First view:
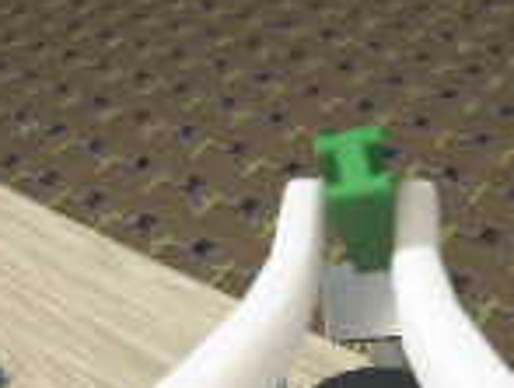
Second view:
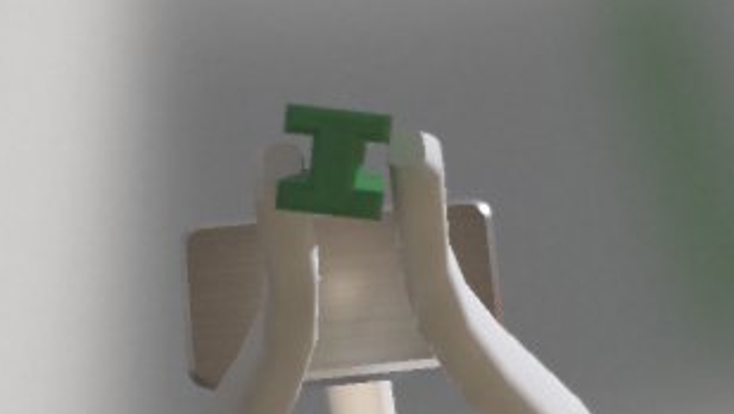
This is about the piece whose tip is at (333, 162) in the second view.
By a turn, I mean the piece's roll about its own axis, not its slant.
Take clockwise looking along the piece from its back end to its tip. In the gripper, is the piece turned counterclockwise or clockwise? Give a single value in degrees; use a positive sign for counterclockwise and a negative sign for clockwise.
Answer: 13

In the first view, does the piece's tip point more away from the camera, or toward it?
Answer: away
